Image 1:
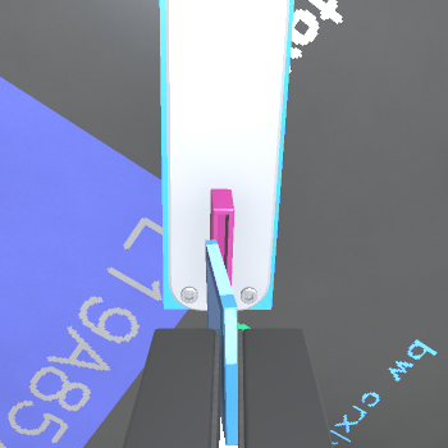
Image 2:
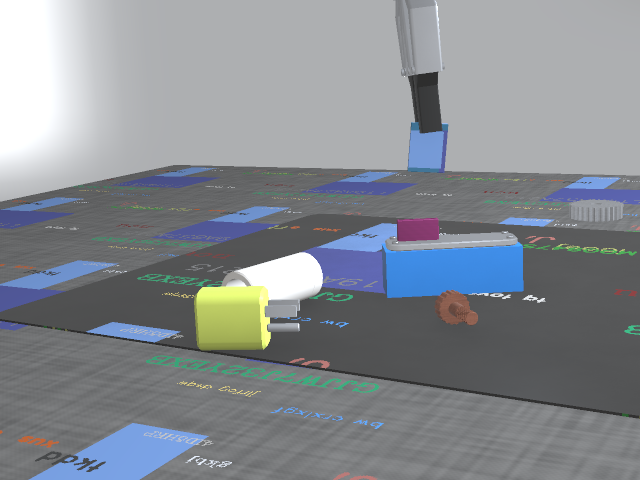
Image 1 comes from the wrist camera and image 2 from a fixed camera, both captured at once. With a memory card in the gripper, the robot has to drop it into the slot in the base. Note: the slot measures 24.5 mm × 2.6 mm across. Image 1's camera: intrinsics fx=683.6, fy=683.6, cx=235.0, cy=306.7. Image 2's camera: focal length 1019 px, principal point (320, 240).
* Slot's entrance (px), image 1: (221, 262)
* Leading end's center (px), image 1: (212, 298)
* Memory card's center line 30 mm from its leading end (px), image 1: (230, 374)
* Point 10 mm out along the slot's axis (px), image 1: (223, 281)
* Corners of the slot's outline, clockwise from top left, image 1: (217, 214), (229, 214), (225, 307), (215, 307)
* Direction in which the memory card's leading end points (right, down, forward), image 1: [-0.12, -0.40, 0.91]
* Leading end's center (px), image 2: (425, 172)
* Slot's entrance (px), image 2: (417, 219)
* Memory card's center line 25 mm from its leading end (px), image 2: (428, 133)
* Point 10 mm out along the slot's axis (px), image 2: (417, 204)
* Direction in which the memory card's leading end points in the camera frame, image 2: [-0.05, 0.97, 0.25]
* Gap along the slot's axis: 30 mm
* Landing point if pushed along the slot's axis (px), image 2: (426, 217)
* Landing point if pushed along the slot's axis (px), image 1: (208, 236)

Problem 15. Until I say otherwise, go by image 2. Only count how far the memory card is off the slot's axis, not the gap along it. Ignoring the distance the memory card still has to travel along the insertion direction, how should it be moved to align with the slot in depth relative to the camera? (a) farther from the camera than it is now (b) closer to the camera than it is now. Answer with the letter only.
b

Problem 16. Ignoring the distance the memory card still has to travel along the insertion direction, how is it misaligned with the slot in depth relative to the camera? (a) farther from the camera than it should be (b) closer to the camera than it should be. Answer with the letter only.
a

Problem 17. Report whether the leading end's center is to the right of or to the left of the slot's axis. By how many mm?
Right, 6 mm

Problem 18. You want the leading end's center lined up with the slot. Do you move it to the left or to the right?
Left

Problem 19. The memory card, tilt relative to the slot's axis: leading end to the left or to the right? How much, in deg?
Left, 6°

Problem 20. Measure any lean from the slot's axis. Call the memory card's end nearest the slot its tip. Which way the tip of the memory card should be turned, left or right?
It should be turned to the right.

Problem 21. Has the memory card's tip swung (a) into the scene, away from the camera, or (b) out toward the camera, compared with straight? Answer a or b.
a

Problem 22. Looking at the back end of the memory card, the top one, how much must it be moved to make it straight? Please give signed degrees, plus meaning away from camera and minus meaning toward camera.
+3°

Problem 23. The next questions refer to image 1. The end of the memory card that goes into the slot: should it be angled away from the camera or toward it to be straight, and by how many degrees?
Toward the camera, 5°
